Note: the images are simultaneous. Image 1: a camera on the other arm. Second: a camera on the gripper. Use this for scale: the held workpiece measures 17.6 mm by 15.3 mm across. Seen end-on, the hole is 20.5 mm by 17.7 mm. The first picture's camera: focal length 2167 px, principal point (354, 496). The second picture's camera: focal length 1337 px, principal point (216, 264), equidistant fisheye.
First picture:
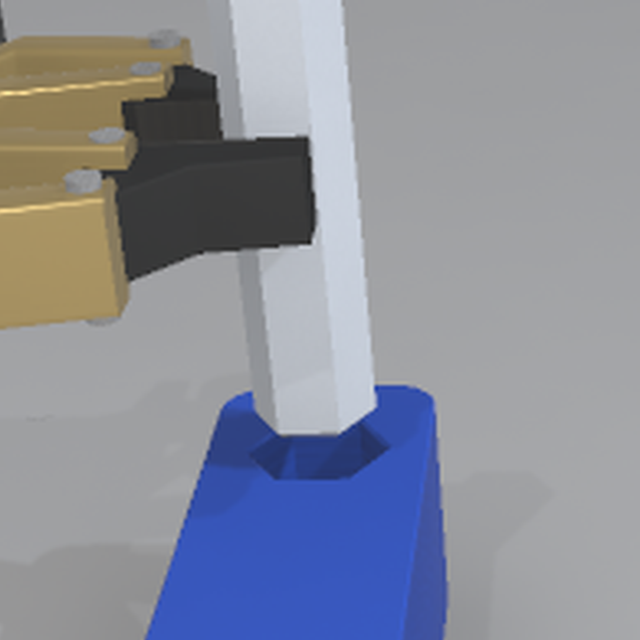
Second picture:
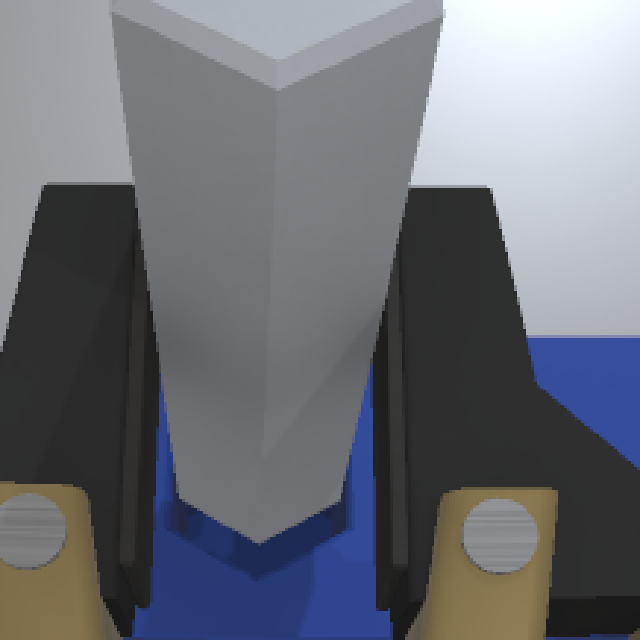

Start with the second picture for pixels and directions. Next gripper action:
It's lined up and straight, so guide it straight in.
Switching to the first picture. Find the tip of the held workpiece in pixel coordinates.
(315, 413)
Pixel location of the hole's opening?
(318, 448)
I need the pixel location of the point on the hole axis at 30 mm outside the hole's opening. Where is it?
(299, 258)
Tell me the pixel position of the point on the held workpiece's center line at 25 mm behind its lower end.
(299, 254)
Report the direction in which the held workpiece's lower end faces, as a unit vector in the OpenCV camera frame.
[0.08, 0.87, 0.49]
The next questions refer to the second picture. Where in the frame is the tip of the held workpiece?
(259, 458)
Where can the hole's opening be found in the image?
(259, 478)
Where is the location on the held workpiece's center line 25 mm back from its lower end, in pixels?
(263, 357)
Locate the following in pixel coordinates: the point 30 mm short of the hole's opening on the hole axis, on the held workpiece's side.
(261, 362)
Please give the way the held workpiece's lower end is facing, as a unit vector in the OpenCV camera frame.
[0.02, 0.46, 0.89]
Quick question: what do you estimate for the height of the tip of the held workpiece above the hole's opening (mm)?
5.7
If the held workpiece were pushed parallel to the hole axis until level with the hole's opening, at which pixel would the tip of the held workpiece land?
(259, 477)
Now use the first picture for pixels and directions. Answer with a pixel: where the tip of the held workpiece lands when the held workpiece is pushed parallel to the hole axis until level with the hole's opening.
(319, 448)
